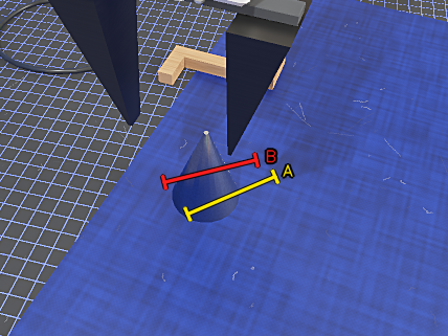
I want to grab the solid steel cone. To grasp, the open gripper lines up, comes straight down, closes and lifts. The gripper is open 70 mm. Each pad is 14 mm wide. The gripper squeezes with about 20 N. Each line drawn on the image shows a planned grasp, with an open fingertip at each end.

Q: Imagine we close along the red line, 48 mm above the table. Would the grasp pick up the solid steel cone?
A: No.
